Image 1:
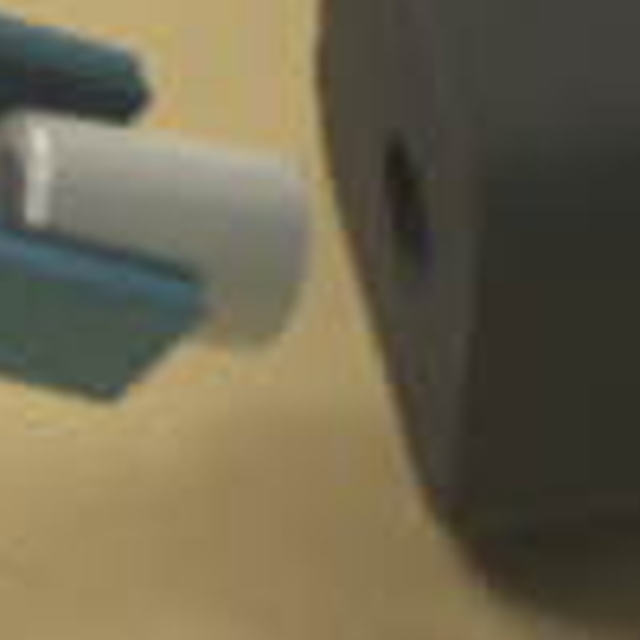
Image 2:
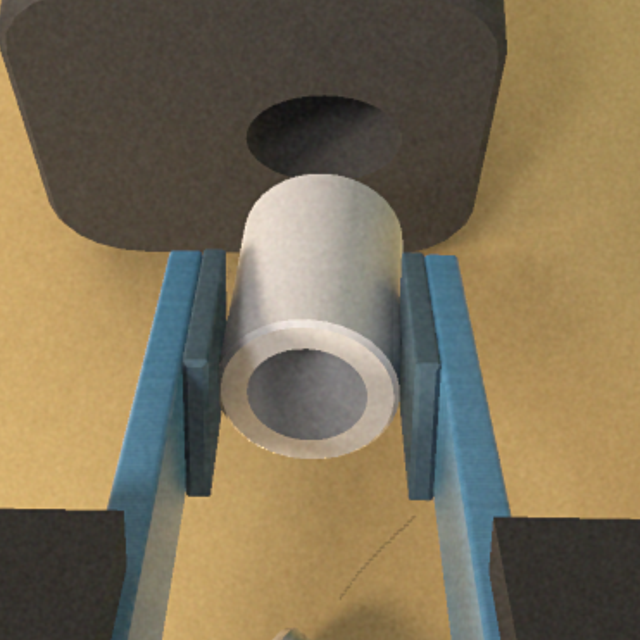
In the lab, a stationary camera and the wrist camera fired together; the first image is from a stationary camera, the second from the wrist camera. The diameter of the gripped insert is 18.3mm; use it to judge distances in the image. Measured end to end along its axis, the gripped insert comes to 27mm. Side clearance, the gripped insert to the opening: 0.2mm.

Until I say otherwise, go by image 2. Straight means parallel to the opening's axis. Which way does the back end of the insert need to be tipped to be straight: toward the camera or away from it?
The back end needs to be tipped away from the camera.
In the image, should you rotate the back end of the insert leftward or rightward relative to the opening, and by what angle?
Rightward, 3°
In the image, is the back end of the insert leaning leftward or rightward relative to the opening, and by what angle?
Leftward, 3°
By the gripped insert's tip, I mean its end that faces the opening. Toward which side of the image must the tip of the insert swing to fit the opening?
Left
